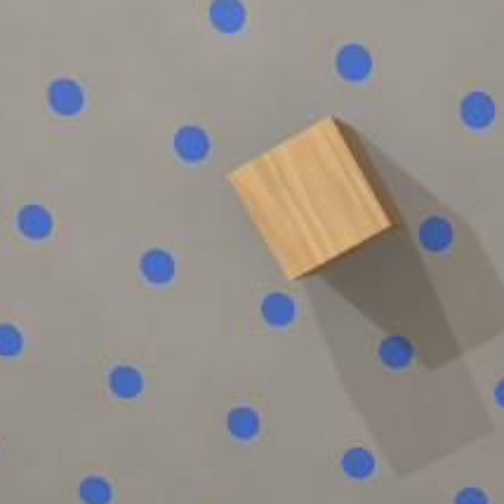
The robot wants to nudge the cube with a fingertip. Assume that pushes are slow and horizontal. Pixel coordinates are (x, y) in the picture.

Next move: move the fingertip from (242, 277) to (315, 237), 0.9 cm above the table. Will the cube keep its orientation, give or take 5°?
No
